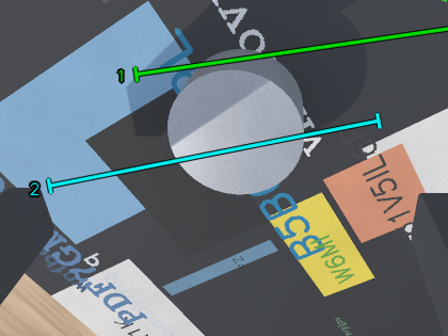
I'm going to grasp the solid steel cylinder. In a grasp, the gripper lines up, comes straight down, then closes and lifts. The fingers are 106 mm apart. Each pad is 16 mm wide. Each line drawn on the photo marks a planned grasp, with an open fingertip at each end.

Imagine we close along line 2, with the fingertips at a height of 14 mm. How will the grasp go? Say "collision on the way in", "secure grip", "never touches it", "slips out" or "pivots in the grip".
secure grip
